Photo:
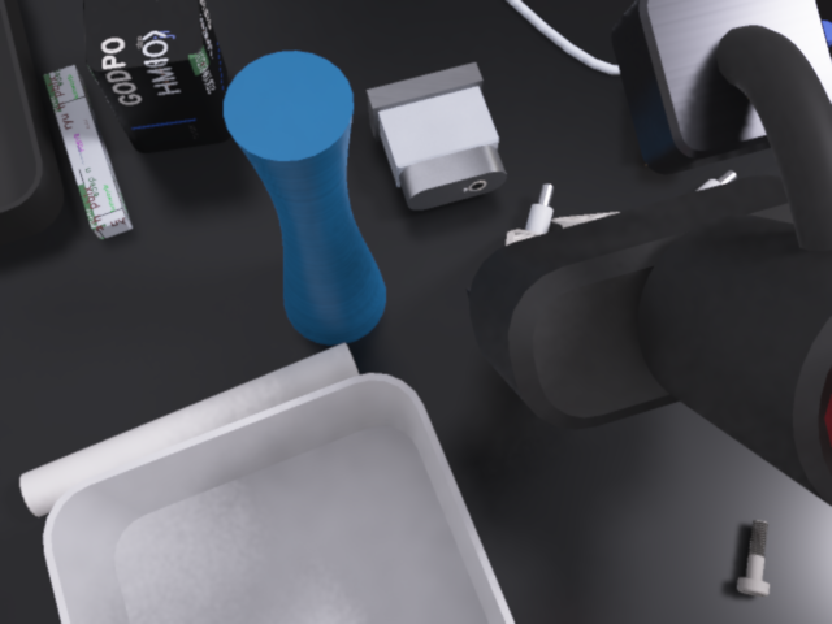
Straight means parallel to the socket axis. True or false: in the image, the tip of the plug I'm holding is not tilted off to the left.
True

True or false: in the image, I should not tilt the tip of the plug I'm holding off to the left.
False

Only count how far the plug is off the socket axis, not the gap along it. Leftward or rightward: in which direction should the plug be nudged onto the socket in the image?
Leftward

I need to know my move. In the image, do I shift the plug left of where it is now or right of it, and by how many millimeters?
Left of it, 29.3 mm

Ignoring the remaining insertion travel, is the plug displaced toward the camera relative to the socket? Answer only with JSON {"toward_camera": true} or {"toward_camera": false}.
{"toward_camera": false}

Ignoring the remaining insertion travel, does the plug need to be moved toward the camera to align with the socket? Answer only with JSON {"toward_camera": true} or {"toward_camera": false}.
{"toward_camera": true}
